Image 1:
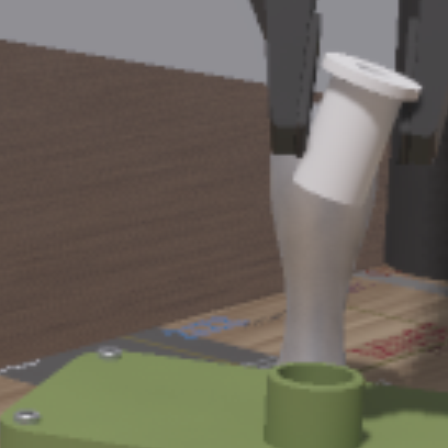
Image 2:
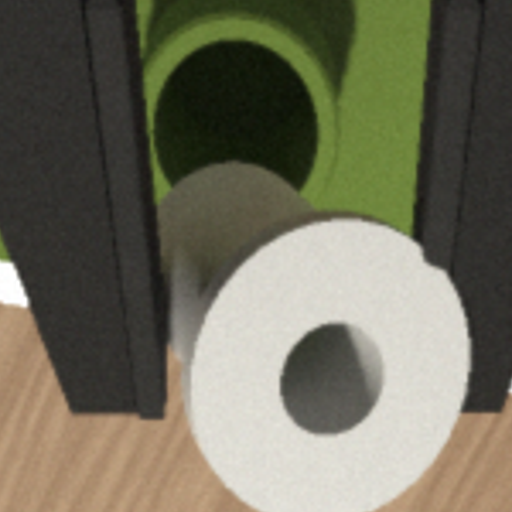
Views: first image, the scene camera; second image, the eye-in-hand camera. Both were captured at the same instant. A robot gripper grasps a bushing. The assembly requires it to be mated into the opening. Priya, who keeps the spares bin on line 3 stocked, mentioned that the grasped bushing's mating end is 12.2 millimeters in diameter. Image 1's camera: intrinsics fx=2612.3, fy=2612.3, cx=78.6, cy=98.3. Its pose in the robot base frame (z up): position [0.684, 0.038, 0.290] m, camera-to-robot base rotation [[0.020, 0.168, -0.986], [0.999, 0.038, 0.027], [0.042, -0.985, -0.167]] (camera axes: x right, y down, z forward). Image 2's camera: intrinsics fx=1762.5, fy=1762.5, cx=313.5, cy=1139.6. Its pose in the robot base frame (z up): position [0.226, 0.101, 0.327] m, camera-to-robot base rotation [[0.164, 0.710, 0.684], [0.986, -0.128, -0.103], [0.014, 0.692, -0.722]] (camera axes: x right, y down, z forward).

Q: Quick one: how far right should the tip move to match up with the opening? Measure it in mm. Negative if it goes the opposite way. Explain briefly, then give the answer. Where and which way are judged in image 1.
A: Tip at [328, 191], opening at [316, 374]
Gap along the axis ≈ 31.1 mm
Pushed straight in, it lands at [317, 374]
Its miss has a component of 0.9 px right
Scale that way ≈ 6.03 px/mm
Offset = 0.9 / 6.03 = 0.1 mm
=> -0.1
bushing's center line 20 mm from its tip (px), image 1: [370, 78]
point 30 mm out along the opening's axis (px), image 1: [326, 198]
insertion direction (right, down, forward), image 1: [-0.04, 0.99, 0.17]
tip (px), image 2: [229, 267]
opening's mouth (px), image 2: [235, 134]
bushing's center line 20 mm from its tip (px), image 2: [325, 372]
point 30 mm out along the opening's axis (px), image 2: [227, 263]
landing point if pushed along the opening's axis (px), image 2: [237, 133]
